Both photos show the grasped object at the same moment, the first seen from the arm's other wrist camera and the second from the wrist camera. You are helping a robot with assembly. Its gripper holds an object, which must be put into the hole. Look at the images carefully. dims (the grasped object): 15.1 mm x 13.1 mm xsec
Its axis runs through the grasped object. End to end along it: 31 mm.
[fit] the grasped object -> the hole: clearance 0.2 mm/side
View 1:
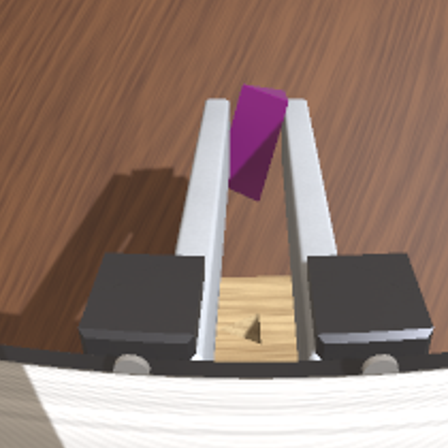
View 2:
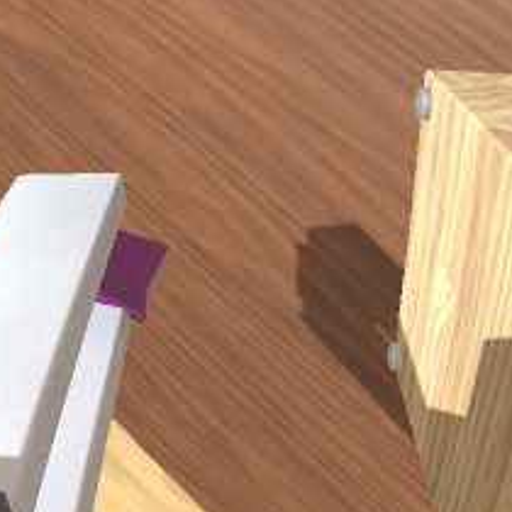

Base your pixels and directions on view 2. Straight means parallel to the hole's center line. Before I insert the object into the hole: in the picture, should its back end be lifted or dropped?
Dropped
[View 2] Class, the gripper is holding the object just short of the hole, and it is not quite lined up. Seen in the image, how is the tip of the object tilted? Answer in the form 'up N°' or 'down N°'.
down 18°
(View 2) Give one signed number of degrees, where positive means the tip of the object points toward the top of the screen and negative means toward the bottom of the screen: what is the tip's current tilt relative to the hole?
-18
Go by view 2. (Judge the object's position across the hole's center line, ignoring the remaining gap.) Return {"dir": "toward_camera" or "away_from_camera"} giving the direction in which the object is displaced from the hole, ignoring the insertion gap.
{"dir": "away_from_camera"}
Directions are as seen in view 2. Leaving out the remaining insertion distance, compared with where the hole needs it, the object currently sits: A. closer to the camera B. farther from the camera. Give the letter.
B
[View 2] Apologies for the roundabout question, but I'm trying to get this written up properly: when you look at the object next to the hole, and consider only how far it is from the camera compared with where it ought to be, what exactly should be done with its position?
Move it closer to the camera
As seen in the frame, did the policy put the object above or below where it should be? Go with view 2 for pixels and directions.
Above
